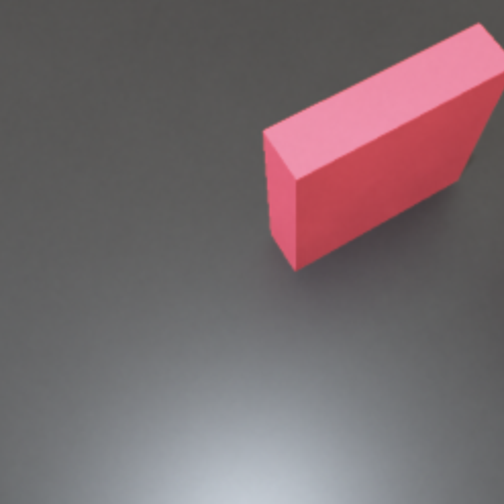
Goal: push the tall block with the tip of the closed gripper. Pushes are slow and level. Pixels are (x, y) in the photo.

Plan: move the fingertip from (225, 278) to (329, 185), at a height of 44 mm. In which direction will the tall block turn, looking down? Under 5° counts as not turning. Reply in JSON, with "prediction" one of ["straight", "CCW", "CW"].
{"prediction": "straight"}
